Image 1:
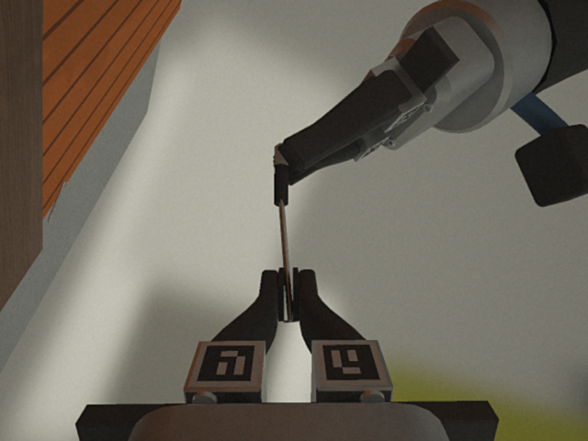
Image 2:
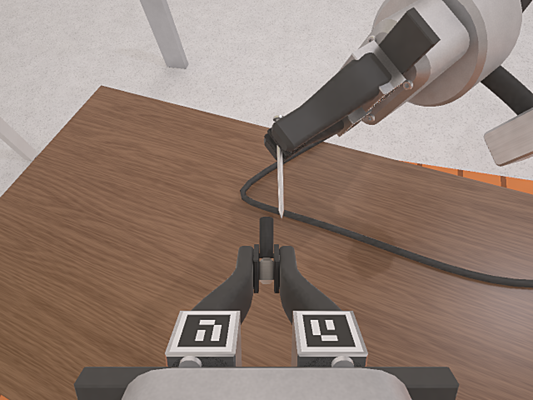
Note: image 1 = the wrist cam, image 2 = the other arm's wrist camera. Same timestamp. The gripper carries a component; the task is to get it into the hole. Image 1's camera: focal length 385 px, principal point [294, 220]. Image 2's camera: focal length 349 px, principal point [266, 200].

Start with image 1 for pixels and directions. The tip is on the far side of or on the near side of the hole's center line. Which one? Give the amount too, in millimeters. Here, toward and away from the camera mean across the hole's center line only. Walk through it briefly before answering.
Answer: Image 1: tip at [281, 198], hole at [281, 204]
Image 2: tip at [281, 218], hole at [266, 218]
Let g be the gap along the axis, d the offset away from image 1's camera, and s the offset to the right in image 1
s ≈ 0.0 mm
In image 1 it looks -2.4 mm out along the axis: 0.94 g + 0.35 d = -2.4
In image 2 it looks 6.9 mm across the axis (right is positive): -0.97 d + 0.25 s = 6.9
Solving: g = 0.1 mm, d = -7.1 mm
=> near side, 7.1 mm
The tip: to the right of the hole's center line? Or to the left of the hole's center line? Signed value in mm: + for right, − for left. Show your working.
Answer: Tip at [281, 198], hole at [281, 204]
Gap along the axis ≈ 0.2 mm
Pushed straight in, it lands at [281, 198]
Its miss has a component of 0.0 px right
Scale that way ≈ 2.39 px/mm
Offset = 0.0 / 2.39 = 0.0 mm
=> 0.0
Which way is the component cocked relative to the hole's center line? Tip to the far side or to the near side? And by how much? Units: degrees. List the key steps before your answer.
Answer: If it were straight, the component would be seen about 68° from end-on
It's seen about 71° from end-on
Its tail end leans 71 - 68 = 3° to the far side, so its tip points to the near side
=> near side, 3°
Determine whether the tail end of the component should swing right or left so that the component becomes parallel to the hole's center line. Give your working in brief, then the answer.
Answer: Tip at [281, 198]
30 mm back along its center line: [286, 271]
If it were straight, that would be at [280, 271]
The difference has a component of 6.0 px right
At about 2.59 px/mm, that's 6.0 / 2.59 = 2.3 mm
Its tail end leans asin(2.3 / 30) = 4° that way, so its tip points left
=> left
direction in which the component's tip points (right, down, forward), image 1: [-0.08, -0.96, 0.27]
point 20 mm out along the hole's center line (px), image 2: [266, 176]
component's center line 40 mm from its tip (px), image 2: [279, 135]
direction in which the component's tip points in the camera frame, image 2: [0.02, 0.98, -0.20]
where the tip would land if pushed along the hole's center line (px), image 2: [281, 218]
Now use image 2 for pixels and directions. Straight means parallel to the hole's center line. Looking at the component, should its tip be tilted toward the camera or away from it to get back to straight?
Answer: toward
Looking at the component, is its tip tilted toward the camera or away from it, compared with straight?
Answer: away
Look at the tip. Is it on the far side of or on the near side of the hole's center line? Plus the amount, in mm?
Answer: far side, 1.9 mm
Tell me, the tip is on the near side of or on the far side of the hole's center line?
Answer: far side
